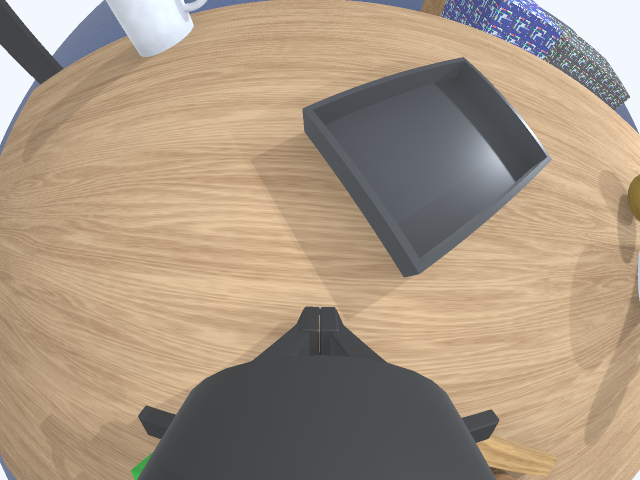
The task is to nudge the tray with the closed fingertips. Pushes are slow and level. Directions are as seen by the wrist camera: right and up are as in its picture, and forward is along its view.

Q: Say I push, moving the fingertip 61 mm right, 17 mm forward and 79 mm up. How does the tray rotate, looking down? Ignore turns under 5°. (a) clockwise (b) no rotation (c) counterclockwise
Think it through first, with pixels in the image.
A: The push goes from (319, 327) to (425, 177).
In the image, it goes mostly up.
The center of mass is at (444, 142).
The push's line passes through the center of mass.
Pushing up, through the center of mass, slides it with almost no turn.
Answer: b

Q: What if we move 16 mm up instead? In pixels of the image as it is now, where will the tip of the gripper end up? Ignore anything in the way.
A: (319, 296)
